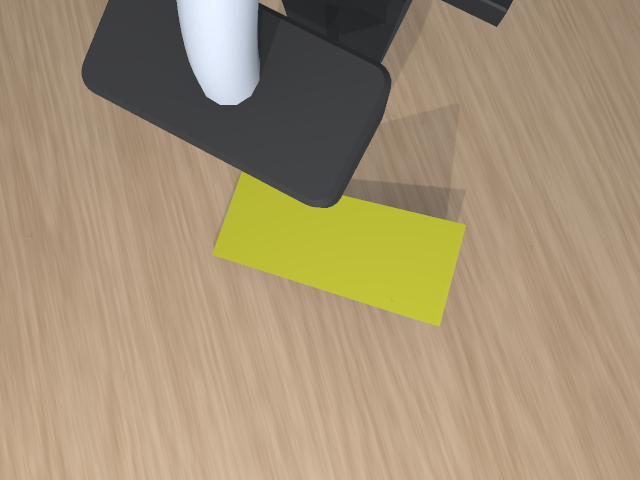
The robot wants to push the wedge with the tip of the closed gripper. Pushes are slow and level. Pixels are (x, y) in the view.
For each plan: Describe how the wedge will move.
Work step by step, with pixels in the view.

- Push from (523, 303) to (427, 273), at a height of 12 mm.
Center of mass: (359, 251)
Looking along the push, its line passes 1 mm left of the center of mass.
That leaves almost no lever to turn it.
Answer: It slides along with almost no turn.
